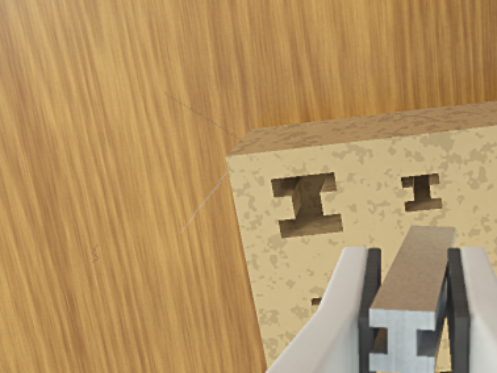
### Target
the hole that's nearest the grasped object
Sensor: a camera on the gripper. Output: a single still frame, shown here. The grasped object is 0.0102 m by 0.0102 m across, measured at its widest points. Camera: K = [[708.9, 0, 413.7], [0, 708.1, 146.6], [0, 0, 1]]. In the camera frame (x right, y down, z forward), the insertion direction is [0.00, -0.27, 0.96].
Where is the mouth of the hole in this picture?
(421, 192)
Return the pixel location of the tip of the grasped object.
(433, 247)
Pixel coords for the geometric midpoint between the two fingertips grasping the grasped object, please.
(414, 281)
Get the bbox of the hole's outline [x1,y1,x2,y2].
[401, 173, 441, 212]
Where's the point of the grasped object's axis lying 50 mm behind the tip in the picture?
(403, 336)
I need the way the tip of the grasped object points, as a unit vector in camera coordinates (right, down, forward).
[0.12, -0.14, 0.98]
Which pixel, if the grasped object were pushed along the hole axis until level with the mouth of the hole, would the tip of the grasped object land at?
(430, 190)
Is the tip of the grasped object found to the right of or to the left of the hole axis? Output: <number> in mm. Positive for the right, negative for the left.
+2
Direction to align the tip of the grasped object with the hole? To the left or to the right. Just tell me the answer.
Left
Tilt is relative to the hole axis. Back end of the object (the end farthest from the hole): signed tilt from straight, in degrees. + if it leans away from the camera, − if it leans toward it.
-8°
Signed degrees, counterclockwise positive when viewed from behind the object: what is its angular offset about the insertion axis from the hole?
-7
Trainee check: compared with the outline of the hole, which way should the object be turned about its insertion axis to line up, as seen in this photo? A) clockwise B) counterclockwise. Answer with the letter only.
B
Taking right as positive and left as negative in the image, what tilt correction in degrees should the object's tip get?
-6°
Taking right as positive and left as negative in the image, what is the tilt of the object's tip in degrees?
6°
